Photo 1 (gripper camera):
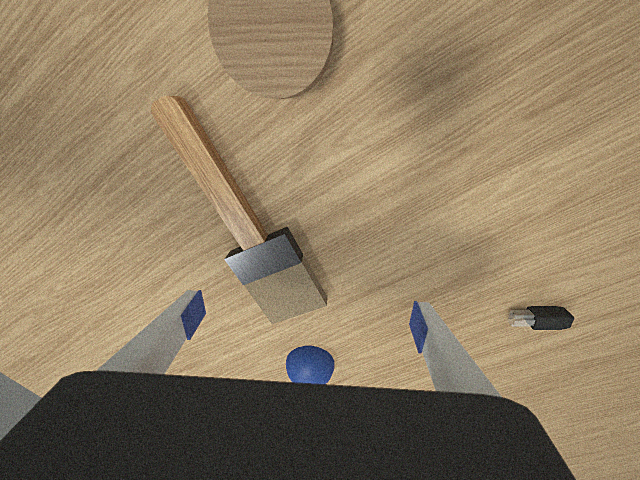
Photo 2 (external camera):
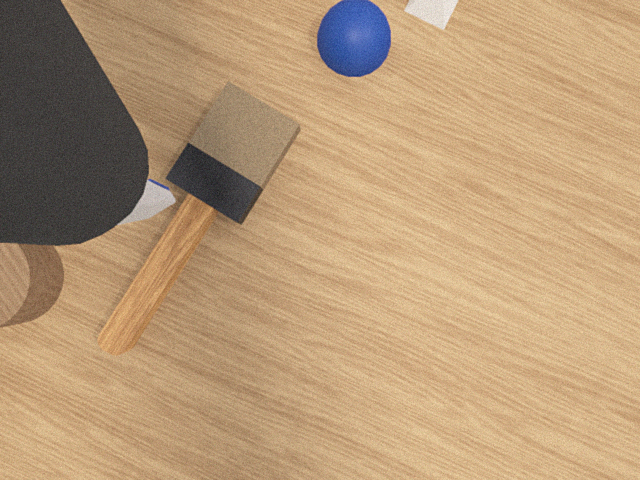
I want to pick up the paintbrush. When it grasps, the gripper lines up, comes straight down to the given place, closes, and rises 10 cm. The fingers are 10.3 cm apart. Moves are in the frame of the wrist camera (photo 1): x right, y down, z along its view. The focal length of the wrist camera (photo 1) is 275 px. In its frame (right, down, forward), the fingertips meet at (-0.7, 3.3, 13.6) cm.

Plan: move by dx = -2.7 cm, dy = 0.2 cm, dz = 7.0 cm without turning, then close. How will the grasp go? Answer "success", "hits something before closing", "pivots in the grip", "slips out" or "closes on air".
closes on air

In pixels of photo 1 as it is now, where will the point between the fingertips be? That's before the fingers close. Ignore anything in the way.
(274, 287)

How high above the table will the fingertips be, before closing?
1.9 cm
